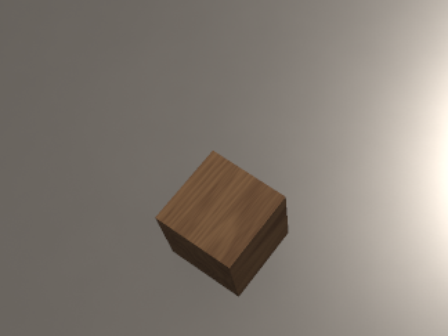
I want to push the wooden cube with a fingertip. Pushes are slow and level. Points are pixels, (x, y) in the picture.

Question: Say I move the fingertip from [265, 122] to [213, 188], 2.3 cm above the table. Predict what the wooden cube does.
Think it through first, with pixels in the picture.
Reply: In the picture, it goes mostly down.
The center of mass is at [226, 225]. Projected to the push's height, it's at [225, 221].
The push's line passes left of the center of mass.
Pushing down, left of the center of mass, turns it counterclockwise.
Answer: It slides, and turns counterclockwise by about 25° (seen from above).
